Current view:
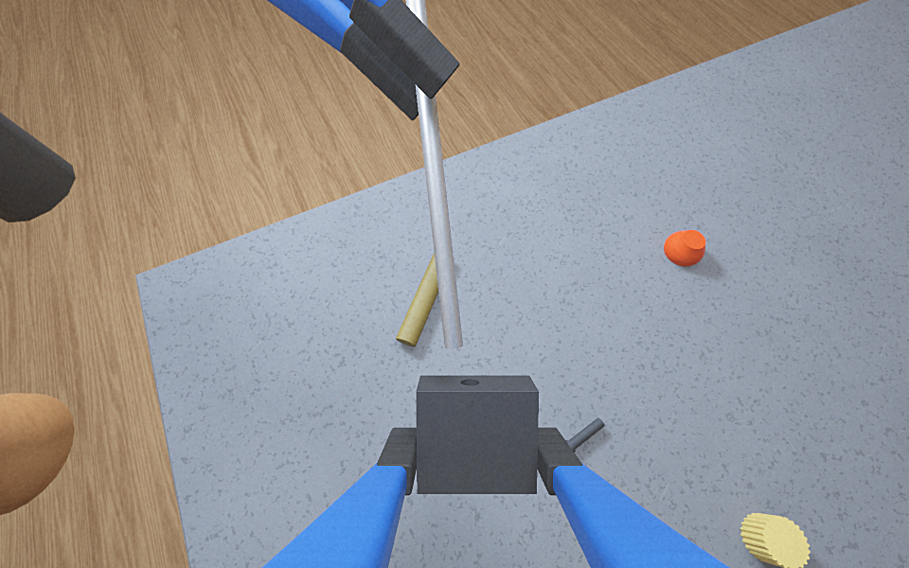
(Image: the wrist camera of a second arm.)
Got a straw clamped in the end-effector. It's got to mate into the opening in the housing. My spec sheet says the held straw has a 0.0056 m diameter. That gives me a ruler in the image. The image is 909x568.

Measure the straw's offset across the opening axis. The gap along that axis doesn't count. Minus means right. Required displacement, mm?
-5.0 mm
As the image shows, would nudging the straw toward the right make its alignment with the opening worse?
No
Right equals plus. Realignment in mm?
5.0 mm
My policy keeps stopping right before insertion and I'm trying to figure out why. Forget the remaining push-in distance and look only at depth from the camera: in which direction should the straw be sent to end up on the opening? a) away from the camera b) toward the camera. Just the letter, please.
a
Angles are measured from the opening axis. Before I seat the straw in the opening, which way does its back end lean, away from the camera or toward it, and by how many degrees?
Away from the camera, by 3 degrees.
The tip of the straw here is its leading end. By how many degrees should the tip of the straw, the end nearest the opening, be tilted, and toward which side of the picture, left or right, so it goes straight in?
6° to the left
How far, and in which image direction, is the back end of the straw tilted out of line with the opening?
6° to the left
